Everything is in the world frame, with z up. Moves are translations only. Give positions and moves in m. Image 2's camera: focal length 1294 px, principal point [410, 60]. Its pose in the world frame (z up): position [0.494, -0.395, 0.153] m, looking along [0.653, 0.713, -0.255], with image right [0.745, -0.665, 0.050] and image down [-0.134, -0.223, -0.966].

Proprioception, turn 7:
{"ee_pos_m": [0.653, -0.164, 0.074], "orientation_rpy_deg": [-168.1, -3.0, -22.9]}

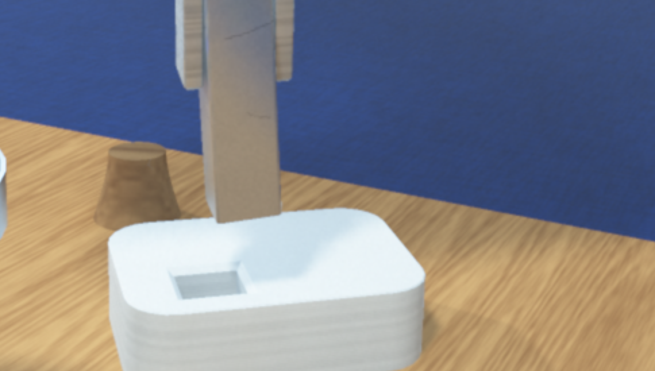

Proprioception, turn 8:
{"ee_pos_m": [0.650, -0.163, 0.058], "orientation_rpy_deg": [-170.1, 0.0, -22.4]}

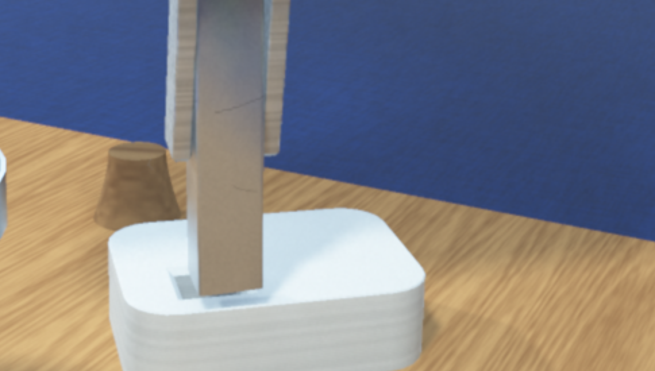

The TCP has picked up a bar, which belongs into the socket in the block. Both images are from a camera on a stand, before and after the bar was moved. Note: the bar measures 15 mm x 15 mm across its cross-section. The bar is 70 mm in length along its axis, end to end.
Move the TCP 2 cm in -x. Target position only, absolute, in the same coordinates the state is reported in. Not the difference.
[0.630, -0.163, 0.058]
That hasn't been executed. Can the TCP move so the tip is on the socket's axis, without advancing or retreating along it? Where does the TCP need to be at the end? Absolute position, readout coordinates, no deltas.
[0.653, -0.153, 0.058]
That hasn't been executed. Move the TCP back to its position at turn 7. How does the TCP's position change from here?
[0.003, -0.001, 0.016]
